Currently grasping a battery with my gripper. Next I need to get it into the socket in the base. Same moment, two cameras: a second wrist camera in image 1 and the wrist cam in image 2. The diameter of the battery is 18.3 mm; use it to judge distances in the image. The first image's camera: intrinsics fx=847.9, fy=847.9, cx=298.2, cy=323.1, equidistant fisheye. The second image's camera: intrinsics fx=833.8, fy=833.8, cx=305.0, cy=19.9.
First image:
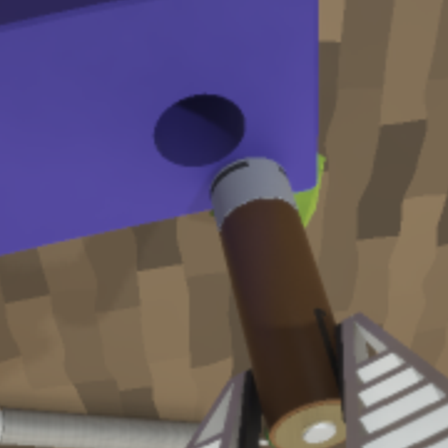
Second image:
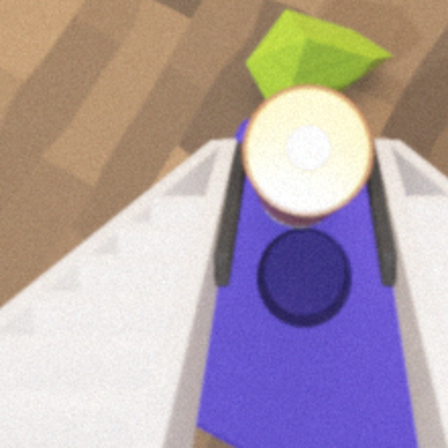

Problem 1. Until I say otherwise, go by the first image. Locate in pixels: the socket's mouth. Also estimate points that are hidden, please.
(199,131)

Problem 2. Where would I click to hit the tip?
(248,186)

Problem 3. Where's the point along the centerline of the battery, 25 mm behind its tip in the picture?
(271,266)

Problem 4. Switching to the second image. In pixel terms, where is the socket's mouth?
(304,276)

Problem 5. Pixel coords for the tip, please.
(299,184)

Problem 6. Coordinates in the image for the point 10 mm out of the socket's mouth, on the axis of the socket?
(304,278)

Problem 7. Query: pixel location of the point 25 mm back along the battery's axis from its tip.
(301,173)

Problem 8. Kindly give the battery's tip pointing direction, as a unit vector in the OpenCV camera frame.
[-0.03, 0.26, 0.96]

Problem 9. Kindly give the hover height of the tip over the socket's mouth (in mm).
2.7

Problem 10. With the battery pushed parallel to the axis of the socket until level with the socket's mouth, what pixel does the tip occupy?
(299,185)

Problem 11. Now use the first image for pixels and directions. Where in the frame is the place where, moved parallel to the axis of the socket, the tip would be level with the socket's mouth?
(246,178)

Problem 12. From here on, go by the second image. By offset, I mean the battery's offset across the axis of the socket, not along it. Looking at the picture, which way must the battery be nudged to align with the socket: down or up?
Down

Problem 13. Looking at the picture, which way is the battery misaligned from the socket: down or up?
Up

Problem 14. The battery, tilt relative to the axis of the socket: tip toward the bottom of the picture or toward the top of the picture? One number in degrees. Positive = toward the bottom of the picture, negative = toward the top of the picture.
0

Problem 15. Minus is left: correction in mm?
1.1 mm

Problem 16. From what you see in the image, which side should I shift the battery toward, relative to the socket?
The right

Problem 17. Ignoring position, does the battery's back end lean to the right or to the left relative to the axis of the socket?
Right

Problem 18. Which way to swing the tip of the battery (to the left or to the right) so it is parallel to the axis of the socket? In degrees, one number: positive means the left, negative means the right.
-2
